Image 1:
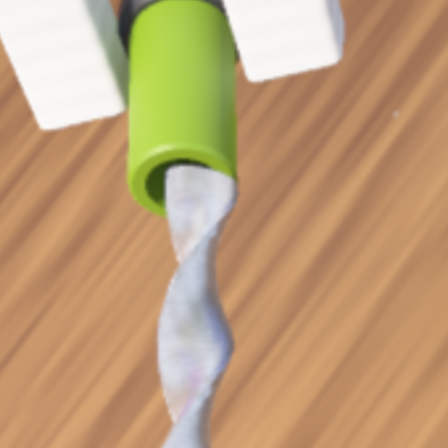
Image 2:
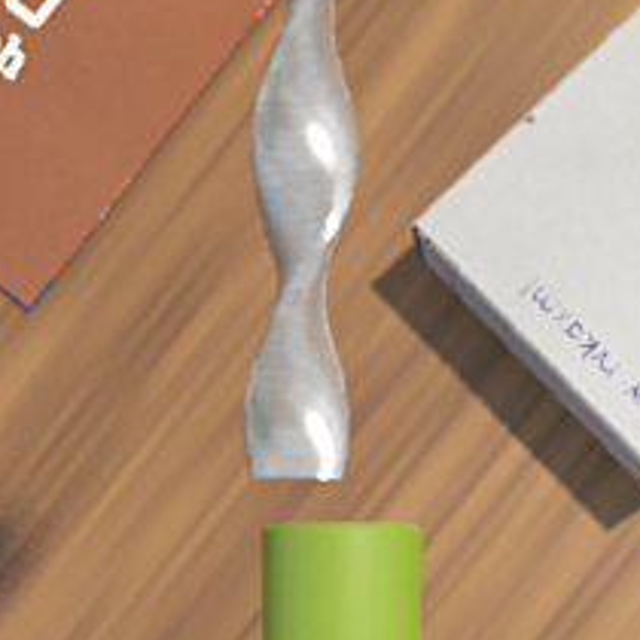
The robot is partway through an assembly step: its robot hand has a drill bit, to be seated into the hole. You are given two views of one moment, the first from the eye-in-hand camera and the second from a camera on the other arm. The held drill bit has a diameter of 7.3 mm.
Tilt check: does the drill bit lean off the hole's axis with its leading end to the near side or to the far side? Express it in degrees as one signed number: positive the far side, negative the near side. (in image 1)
+0.5

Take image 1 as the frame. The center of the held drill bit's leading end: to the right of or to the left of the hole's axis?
right

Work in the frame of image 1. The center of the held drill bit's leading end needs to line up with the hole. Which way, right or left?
left

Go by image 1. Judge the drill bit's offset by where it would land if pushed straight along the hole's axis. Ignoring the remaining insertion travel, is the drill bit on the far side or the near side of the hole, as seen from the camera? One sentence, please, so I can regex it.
It is on the near side.

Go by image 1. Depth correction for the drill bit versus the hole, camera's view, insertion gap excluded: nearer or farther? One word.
farther
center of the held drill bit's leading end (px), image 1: [202, 180]
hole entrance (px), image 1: [183, 185]
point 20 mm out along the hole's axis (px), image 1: [183, 345]
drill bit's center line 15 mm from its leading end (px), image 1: [197, 301]
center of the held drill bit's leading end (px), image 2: [294, 478]
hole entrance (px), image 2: [341, 524]
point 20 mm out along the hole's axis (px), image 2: [341, 237]
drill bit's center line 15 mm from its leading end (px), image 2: [301, 255]
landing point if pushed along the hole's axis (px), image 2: [294, 523]
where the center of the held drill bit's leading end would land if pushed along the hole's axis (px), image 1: [202, 156]

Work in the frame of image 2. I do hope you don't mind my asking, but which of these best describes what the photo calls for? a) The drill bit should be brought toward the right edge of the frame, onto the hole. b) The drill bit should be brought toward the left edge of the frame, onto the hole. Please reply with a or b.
a

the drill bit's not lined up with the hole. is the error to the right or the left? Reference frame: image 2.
to the left
